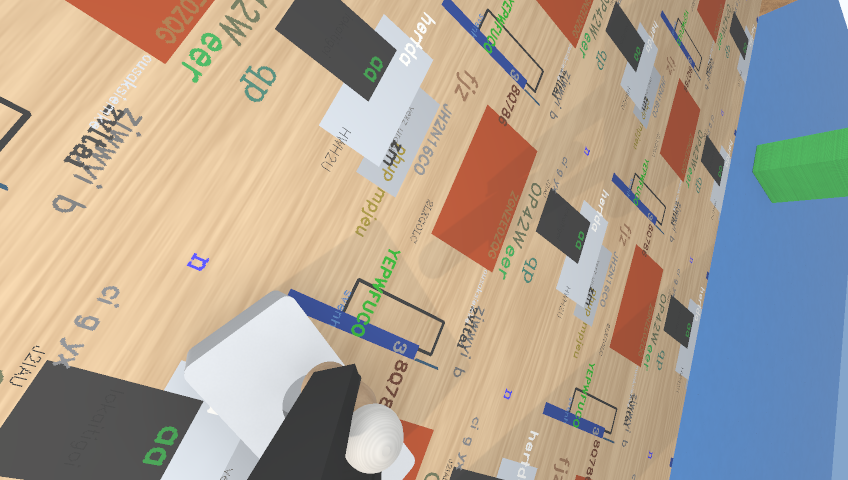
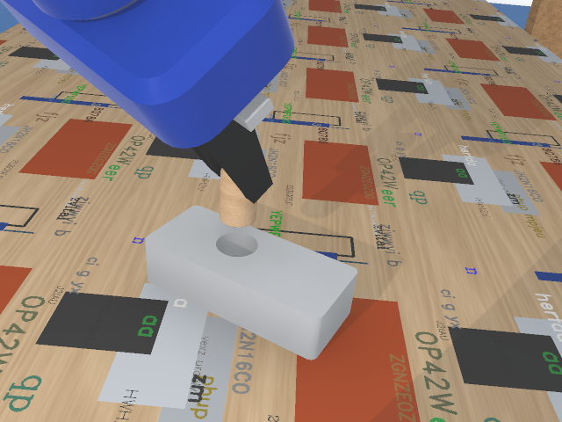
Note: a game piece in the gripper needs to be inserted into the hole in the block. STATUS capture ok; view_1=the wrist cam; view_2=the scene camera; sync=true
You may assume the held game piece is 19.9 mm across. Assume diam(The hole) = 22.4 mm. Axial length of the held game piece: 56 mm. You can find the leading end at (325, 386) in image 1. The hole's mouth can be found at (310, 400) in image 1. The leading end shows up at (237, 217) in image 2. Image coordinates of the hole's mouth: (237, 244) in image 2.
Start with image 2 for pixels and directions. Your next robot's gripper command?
Move the game piece 0.009 m closer to the camera. Then guide it straight in.
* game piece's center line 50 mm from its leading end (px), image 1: (377, 442)
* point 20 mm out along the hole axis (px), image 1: (324, 419)
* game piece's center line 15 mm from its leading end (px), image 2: (238, 193)
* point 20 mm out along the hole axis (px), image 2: (238, 212)
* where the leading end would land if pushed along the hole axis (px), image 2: (237, 234)
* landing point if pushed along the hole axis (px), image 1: (318, 378)
